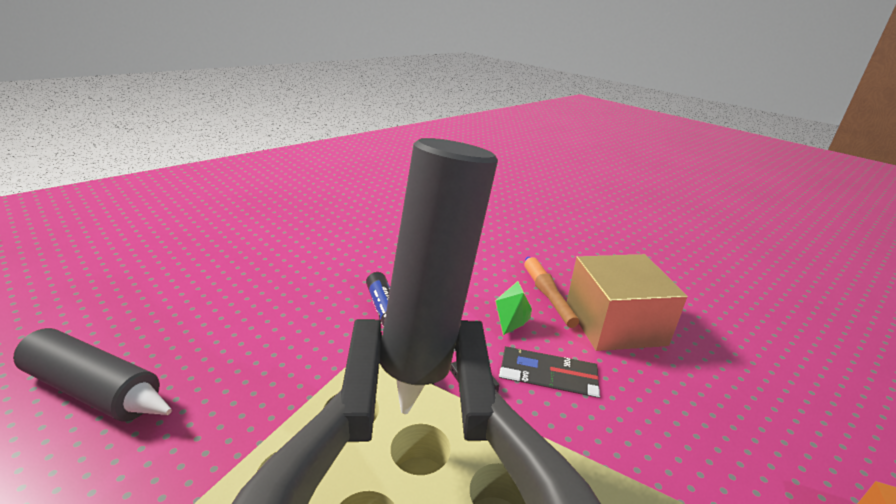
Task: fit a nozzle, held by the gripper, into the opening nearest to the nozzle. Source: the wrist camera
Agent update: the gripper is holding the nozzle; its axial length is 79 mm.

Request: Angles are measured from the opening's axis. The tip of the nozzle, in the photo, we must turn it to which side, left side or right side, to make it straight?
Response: right
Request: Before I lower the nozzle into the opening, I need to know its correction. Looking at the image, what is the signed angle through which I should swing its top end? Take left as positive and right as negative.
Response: 8°
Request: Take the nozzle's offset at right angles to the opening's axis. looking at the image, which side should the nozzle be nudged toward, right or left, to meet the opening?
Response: right
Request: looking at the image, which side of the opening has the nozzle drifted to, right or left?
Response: left
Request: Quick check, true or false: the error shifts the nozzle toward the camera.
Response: False
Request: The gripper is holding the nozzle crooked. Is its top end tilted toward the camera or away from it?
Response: away
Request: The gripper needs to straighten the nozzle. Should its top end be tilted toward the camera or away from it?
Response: toward
